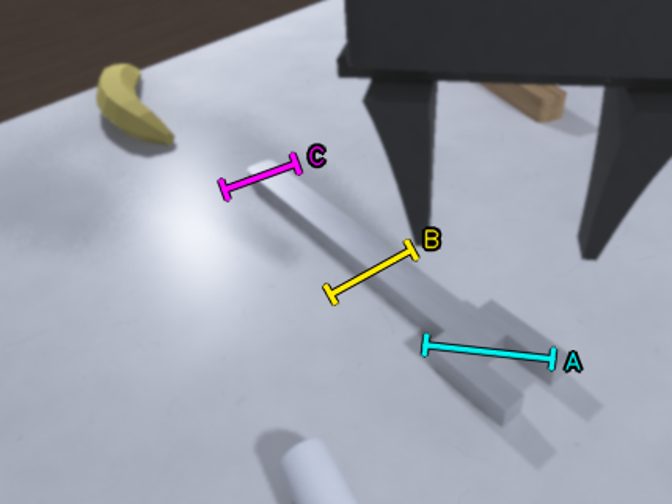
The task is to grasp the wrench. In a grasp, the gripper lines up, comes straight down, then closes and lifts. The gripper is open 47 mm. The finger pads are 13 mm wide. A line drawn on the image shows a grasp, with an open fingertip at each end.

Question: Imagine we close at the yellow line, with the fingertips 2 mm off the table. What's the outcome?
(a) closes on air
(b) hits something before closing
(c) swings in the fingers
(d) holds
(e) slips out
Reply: d
